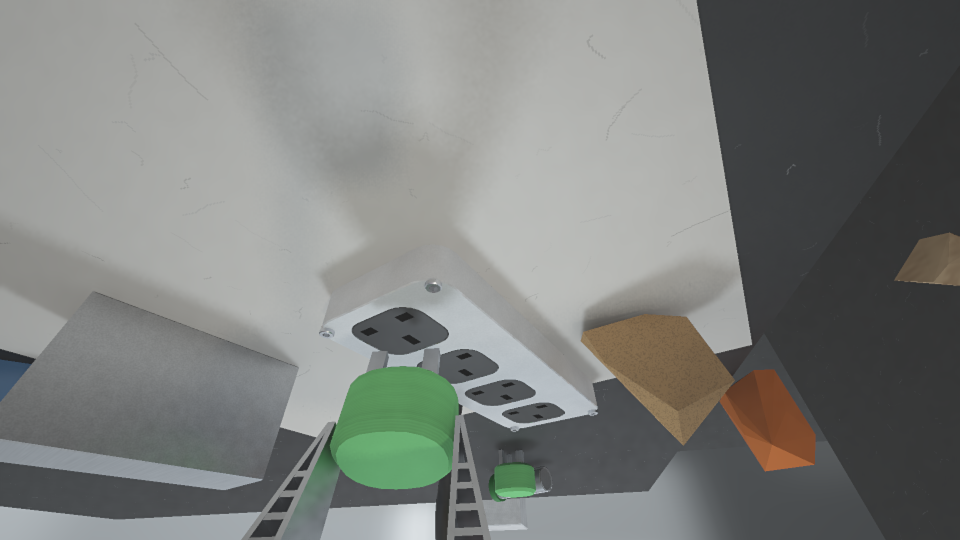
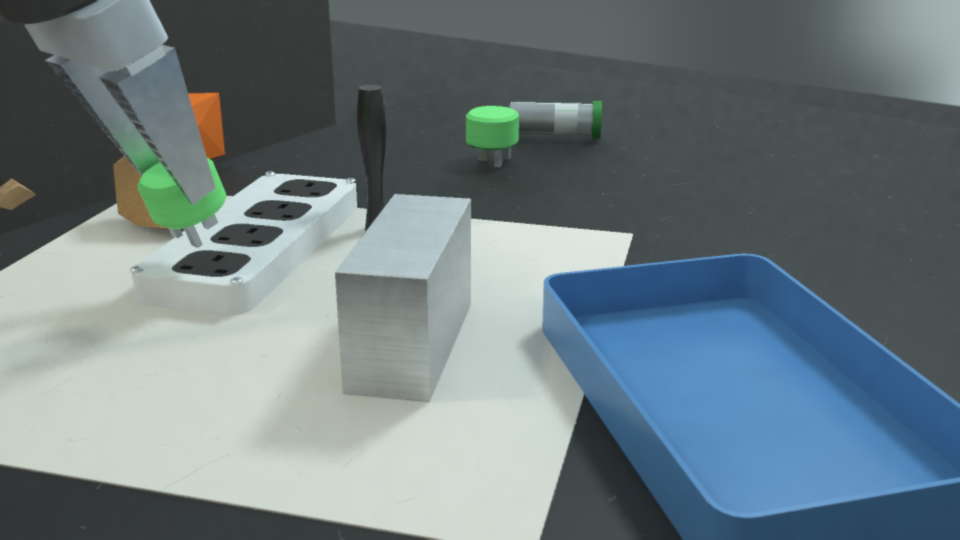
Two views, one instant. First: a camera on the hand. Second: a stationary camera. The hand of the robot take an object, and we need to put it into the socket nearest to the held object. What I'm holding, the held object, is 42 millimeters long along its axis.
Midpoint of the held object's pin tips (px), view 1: [410, 367]
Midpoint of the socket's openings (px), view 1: [400, 333]
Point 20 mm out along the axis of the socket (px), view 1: [395, 373]
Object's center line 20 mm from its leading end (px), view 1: [403, 407]
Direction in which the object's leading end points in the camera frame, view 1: [-0.02, -0.56, 0.83]
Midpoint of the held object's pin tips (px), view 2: [200, 232]
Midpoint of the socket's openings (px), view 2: [211, 263]
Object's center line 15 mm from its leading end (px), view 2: [191, 210]
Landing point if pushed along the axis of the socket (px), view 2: [204, 260]
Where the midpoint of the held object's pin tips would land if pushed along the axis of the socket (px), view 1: [414, 331]
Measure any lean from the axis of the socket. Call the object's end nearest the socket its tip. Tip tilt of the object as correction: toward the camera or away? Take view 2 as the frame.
As correction, the tip should be tilted 6.9° toward the camera.
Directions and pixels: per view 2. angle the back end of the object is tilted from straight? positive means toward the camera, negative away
+6.9°
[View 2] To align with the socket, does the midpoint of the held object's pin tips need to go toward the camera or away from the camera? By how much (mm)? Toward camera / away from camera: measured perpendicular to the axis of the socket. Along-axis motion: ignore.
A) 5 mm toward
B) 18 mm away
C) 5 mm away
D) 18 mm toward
A
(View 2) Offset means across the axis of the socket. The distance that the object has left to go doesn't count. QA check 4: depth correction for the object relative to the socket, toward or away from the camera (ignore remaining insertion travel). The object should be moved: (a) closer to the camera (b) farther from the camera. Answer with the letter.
a
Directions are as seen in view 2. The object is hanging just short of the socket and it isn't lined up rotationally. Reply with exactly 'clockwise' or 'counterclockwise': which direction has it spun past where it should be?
clockwise
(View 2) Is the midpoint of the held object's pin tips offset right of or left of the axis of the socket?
Left
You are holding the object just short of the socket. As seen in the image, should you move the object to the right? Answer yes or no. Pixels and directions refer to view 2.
Yes
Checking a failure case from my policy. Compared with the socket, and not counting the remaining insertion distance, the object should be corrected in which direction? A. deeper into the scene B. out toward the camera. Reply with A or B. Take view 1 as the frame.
A
